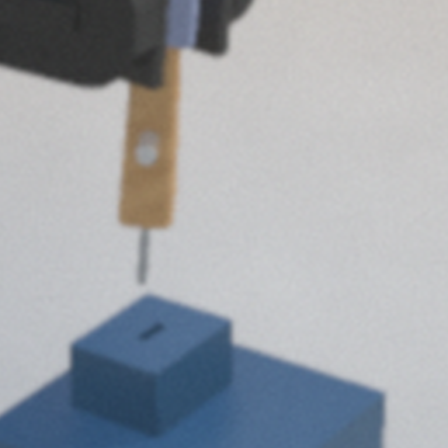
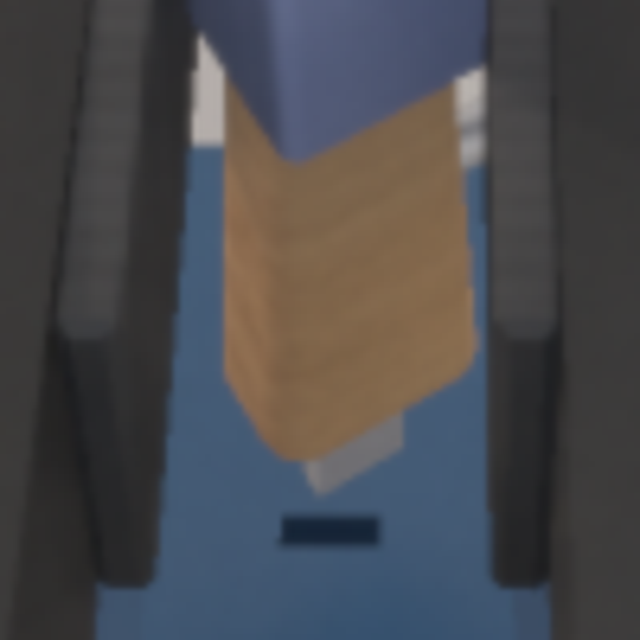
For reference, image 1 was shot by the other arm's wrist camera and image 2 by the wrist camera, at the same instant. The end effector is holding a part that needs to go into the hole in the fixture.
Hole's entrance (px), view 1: [151, 332]
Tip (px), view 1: [142, 276]
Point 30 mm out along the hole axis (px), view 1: [147, 115]
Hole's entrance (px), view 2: [330, 531]
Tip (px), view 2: [355, 462]
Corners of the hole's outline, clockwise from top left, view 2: [280, 515], [381, 515], [380, 547], [279, 546]
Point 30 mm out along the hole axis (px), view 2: [322, 227]
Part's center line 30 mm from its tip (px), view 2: [338, 71]
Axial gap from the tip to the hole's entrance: 0.85 cm
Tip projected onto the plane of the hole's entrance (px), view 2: [356, 538]
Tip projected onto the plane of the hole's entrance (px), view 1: [144, 335]
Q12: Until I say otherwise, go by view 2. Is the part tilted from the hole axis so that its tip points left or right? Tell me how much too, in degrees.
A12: Right, 1 degree
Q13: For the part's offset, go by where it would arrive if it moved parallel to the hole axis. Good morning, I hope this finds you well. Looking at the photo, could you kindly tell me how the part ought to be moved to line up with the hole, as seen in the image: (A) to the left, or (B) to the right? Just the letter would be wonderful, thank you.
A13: A
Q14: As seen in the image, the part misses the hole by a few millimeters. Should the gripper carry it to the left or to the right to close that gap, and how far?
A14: To the left, 1.2 mm
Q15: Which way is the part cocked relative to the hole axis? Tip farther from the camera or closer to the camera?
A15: Closer
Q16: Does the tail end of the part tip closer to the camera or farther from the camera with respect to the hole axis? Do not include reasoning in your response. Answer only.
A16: Farther
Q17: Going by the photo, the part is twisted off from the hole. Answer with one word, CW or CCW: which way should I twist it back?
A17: CW
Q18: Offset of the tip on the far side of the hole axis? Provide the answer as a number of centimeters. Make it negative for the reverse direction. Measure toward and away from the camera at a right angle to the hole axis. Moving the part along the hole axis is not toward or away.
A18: -0.04
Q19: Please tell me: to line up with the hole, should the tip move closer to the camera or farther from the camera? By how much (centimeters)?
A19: Farther, 0.04 cm
